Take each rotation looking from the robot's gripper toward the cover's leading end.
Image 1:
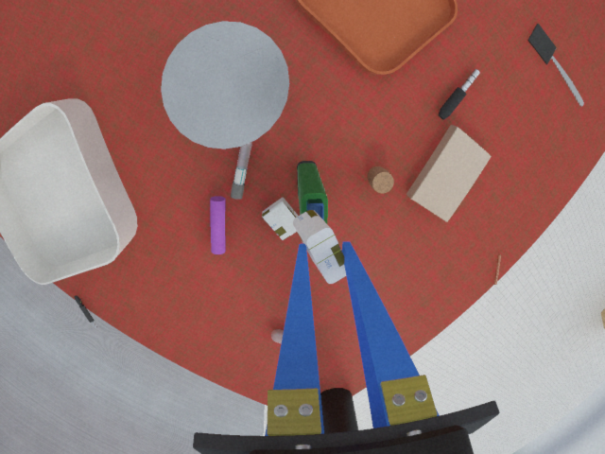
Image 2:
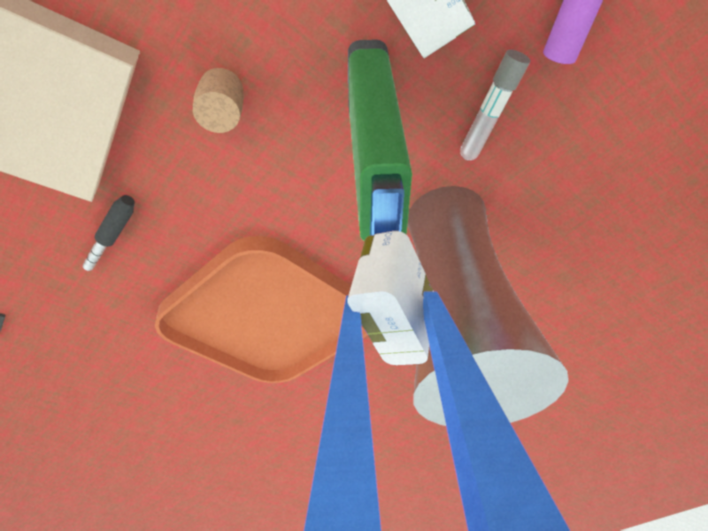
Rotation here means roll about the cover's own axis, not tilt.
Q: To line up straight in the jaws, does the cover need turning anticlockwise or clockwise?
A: clockwise
